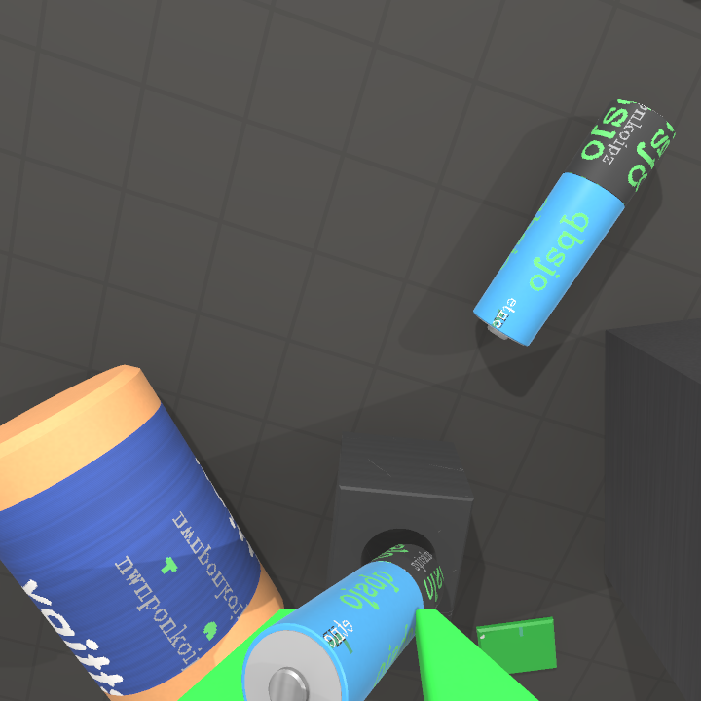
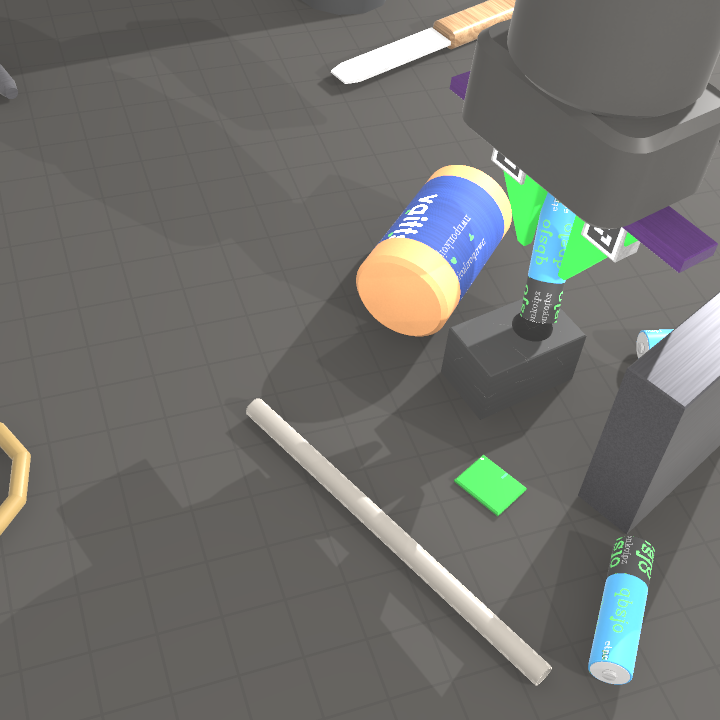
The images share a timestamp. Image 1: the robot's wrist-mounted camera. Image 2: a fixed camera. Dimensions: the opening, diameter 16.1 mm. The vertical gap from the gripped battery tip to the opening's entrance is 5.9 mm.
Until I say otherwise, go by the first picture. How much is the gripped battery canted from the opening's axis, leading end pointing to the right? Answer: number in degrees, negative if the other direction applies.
18

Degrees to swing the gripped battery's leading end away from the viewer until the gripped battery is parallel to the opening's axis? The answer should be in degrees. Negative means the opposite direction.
-27

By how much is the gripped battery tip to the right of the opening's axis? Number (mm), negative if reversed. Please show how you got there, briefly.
Leading end at (409, 580), opening at (398, 561)
Gap along the axis ≈ 5.9 mm
Pushed straight in, it lands at (407, 561)
Its miss has a component of 8.4 px to the right
Scale that way ≈ 4.71 px/mm
Offset = 8.4 / 4.71 = 1.8 mm
So: 1.8
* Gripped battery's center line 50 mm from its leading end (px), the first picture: (291, 688)
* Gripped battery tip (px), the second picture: (538, 318)
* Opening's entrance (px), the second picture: (532, 326)
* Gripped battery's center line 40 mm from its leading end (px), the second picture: (558, 216)
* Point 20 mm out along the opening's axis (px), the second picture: (542, 290)
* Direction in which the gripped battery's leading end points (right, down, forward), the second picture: [-0.15, 0.95, 0.28]
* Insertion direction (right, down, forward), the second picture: [-0.08, 0.66, 0.75]
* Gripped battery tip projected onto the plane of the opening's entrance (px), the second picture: (535, 329)

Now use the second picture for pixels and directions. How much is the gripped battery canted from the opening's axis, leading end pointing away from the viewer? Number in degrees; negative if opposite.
-32

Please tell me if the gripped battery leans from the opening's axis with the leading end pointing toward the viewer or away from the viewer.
Toward
